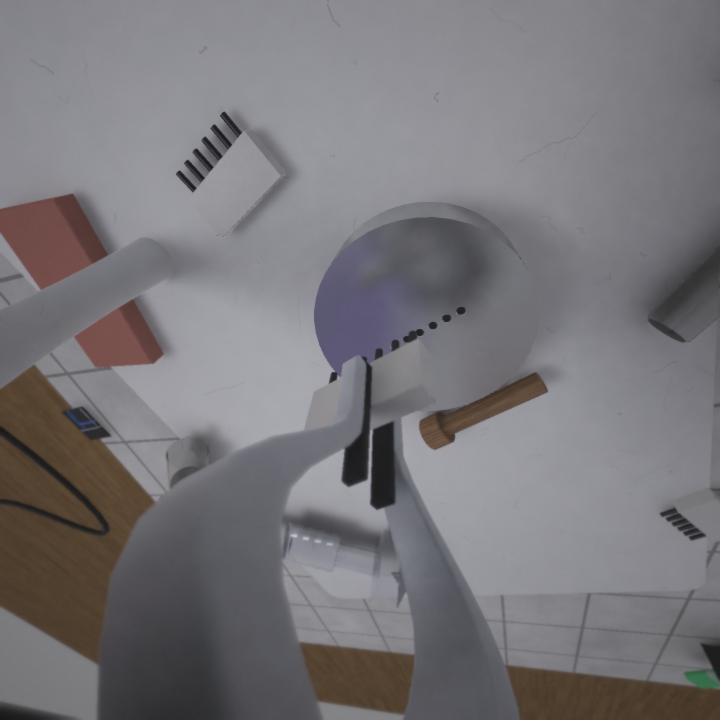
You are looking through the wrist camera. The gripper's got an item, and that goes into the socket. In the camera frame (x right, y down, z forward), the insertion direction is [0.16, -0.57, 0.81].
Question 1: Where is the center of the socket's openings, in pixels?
[426, 329]
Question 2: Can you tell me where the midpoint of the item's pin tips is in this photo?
[371, 355]
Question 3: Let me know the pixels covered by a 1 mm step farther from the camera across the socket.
2.6
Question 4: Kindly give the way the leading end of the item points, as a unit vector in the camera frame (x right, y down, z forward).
[0.09, -0.61, 0.79]
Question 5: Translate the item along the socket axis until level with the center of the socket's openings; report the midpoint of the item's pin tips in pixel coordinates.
[382, 307]
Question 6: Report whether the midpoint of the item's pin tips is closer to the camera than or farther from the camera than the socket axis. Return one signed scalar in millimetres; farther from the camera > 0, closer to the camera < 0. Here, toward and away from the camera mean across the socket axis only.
-7
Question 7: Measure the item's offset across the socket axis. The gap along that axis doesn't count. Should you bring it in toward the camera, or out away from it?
Out away from it
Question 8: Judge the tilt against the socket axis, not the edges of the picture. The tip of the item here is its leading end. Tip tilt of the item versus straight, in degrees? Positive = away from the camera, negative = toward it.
-2°
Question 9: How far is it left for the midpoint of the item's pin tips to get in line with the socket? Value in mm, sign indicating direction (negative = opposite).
-15
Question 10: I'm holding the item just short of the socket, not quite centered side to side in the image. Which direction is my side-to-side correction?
Rightward.
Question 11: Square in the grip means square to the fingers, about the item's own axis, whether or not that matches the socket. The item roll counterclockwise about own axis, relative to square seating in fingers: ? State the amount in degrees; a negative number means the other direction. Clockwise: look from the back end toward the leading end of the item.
-1
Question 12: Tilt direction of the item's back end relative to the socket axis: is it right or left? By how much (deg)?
4° right
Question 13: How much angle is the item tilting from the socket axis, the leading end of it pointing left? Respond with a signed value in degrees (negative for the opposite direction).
4
